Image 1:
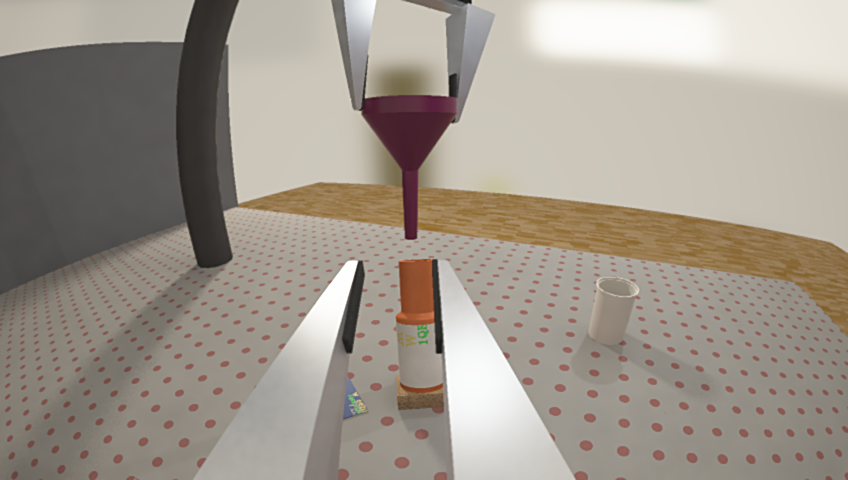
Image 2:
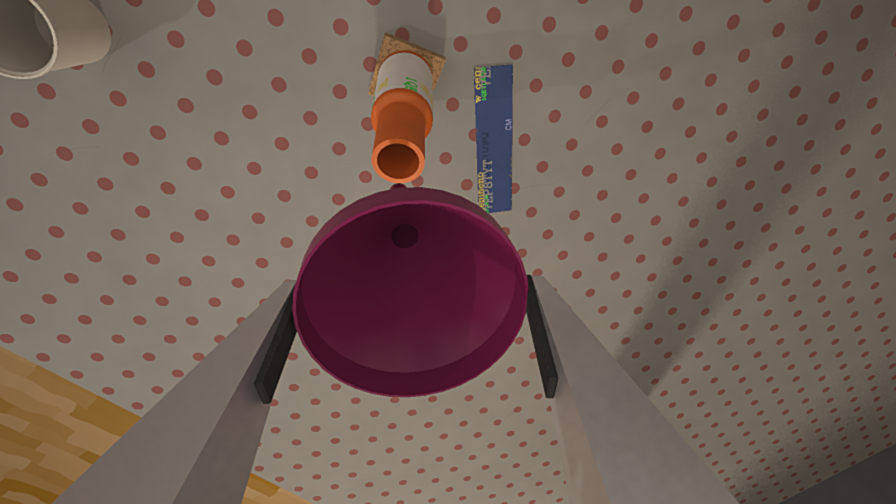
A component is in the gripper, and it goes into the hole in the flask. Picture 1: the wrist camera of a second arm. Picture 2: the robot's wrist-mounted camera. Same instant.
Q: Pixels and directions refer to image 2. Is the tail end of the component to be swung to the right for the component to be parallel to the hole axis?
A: no
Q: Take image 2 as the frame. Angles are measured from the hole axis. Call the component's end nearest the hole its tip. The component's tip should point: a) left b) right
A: b
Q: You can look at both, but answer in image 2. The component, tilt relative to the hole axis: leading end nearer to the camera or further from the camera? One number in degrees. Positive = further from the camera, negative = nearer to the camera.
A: 20.0
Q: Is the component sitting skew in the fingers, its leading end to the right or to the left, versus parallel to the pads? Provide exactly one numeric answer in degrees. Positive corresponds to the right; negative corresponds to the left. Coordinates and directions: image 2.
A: -7.9
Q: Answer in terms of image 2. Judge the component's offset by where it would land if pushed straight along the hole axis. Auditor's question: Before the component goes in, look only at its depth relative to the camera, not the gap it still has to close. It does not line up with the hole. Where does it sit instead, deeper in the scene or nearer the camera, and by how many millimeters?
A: Deeper in the scene, 6 mm
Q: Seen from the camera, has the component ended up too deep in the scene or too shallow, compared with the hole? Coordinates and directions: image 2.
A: Too deep
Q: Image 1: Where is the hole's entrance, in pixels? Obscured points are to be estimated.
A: (416, 260)
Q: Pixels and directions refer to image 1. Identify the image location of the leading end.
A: (411, 237)
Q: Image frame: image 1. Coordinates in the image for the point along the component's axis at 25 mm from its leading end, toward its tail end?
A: (410, 204)
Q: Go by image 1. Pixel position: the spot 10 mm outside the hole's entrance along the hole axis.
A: (416, 245)
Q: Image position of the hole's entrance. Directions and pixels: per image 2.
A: (398, 161)
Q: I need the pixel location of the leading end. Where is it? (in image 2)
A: (398, 192)
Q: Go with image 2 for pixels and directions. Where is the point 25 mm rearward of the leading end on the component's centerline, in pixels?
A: (401, 212)
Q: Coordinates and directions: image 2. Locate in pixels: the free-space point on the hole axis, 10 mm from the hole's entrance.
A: (397, 174)
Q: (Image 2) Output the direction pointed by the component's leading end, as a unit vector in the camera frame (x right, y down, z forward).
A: [-0.15, -0.45, 0.88]
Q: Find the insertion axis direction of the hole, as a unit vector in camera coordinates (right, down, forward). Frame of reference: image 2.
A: [-0.03, -0.73, 0.69]
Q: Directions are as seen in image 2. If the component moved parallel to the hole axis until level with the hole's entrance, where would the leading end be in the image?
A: (400, 172)
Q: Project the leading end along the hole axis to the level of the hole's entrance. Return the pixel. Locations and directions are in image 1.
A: (412, 259)
